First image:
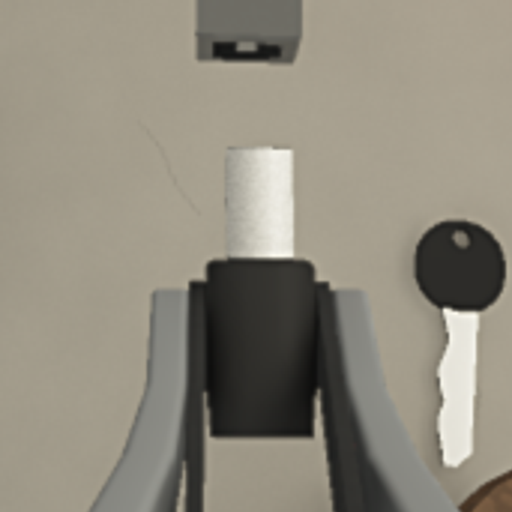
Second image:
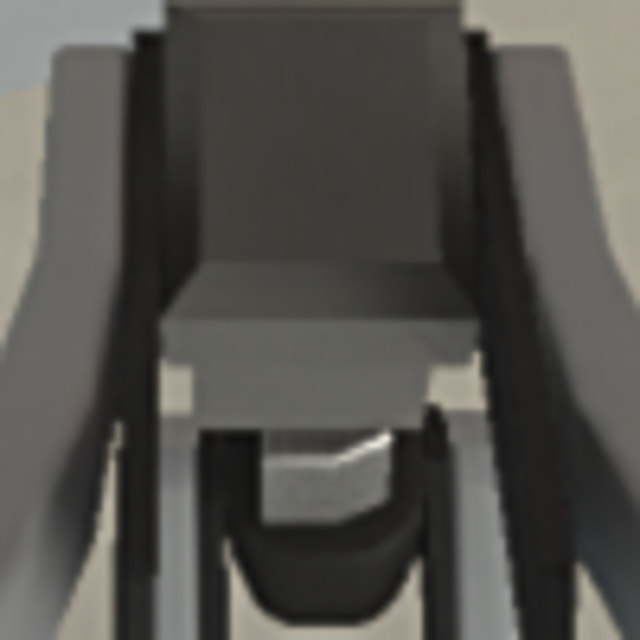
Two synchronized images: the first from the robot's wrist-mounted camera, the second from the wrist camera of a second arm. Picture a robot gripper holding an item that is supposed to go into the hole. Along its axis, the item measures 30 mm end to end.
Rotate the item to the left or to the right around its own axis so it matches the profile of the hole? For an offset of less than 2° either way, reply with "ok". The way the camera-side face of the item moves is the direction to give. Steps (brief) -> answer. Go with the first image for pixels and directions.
Across its tip, its midline runs from [225, 152] to [290, 152]
Matched to the hole, that would run from [225, 152] to [290, 152]
So it's rolled about 0°
Answer: ok
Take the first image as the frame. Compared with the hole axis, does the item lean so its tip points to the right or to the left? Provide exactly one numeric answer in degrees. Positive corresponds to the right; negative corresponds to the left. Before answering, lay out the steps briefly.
Tip at [257, 152]
20 mm back along its center line: [260, 340]
If it were straight, that would be at [254, 340]
The difference has a component of 5.6 px to the right
At about 9.31 px/mm, that's 5.6 / 9.31 = 0.6 mm
Its rear end leans asin(0.6 / 20) = 2° that way, so its tip points to the left
Answer: -2
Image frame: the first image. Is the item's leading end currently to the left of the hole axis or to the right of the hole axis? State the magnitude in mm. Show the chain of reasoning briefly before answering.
Tip at [257, 152], hole at [246, 51]
Gap along the axis ≈ 11.6 mm
Pushed straight in, it lands at [259, 50]
Its miss has a component of 12.8 px to the right
Scale that way ≈ 8.61 px/mm
Offset = 12.8 / 8.61 = 1.5 mm
Answer: right, 1.5 mm
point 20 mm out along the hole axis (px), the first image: [243, 228]
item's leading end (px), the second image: [324, 387]
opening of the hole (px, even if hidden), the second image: [304, 308]
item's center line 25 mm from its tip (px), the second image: [323, 514]
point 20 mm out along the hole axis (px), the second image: [294, 424]
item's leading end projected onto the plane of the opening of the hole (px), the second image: [331, 318]
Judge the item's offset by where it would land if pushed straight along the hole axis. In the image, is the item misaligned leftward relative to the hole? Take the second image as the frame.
No
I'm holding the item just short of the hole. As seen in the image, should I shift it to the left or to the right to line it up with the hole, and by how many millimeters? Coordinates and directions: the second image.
To the left, 1.5 mm
